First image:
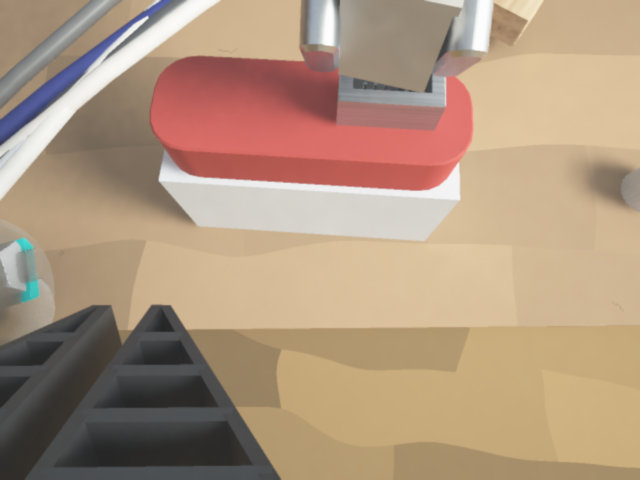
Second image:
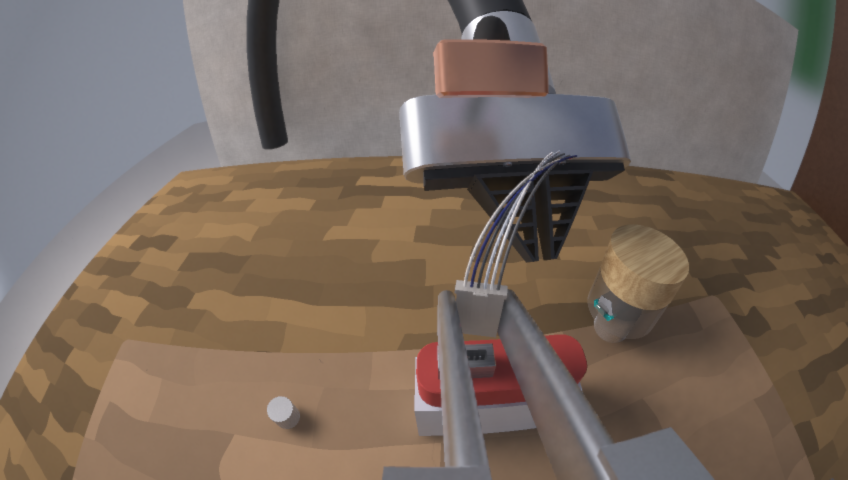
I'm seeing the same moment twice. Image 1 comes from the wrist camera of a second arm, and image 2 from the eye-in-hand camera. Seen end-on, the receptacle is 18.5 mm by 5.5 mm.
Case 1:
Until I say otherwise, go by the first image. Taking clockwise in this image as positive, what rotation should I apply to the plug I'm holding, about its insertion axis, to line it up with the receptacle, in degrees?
-11°
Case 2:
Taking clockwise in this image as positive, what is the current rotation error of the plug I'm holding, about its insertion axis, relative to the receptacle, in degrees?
+11°
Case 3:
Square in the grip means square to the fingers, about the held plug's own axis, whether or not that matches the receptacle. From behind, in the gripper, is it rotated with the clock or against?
with
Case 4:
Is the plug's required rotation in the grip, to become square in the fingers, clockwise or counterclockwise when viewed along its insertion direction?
Counterclockwise
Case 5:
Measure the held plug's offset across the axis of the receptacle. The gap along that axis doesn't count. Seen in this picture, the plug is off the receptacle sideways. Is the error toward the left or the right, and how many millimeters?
Toward the left, 2.4 mm
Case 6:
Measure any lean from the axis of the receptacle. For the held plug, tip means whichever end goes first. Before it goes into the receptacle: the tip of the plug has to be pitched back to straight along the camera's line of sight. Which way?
Toward the lens
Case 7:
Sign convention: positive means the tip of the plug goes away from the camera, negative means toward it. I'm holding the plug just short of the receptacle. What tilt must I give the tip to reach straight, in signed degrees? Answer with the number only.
-5
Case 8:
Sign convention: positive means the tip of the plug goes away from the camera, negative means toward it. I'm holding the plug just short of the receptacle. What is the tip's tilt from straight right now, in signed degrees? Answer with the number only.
5
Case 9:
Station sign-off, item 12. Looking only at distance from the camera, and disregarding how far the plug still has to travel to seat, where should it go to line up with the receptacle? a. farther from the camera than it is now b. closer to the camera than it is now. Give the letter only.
a
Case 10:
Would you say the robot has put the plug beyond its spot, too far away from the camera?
No
